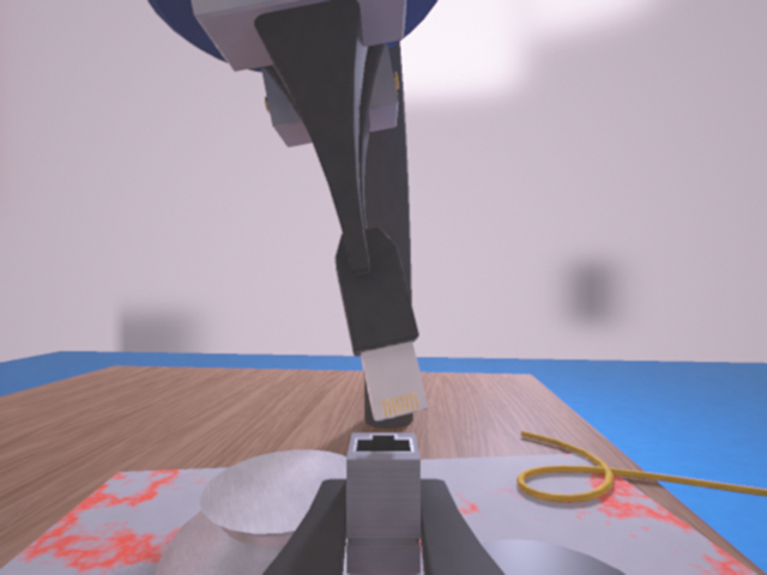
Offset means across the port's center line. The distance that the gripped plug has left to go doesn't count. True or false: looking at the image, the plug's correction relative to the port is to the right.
False
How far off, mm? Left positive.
-3.8 mm
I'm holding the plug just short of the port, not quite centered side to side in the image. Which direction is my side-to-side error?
Rightward.
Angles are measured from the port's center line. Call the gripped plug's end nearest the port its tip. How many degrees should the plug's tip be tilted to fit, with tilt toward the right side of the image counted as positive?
-13°
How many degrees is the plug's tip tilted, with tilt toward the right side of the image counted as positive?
13°
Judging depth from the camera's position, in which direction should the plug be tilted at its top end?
Toward the camera's position
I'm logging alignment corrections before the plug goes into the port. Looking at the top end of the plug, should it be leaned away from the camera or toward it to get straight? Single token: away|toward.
toward
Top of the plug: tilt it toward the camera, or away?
Toward
